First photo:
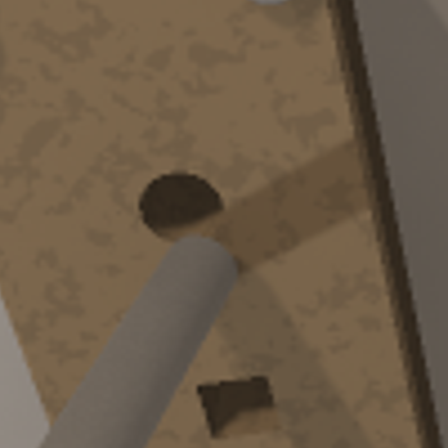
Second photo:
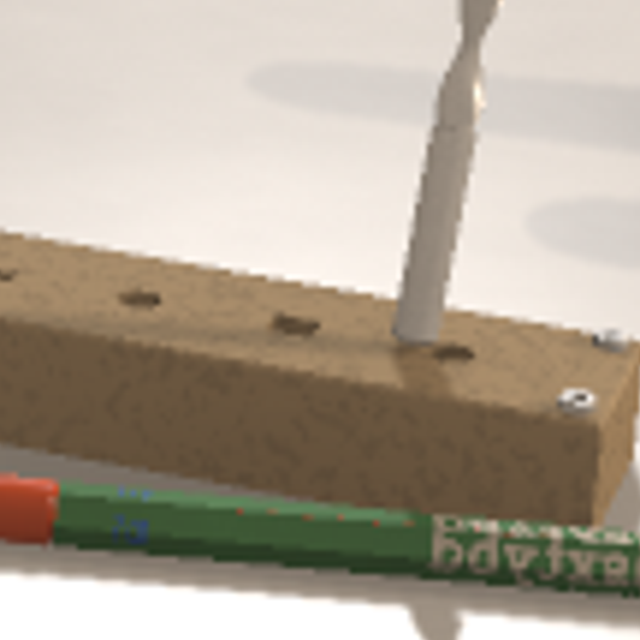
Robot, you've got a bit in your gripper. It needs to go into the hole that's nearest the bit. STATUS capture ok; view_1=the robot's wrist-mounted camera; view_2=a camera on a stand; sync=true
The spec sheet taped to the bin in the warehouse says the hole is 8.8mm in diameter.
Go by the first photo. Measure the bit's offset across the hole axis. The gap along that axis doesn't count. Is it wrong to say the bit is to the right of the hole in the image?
No
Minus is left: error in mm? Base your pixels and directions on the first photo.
3.6 mm
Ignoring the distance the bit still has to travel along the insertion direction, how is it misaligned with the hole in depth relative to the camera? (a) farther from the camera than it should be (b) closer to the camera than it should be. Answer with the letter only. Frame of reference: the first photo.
a
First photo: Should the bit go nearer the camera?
Yes
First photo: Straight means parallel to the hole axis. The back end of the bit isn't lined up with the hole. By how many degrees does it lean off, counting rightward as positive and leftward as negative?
-13°
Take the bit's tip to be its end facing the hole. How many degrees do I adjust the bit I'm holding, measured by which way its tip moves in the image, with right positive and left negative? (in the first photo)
-13°
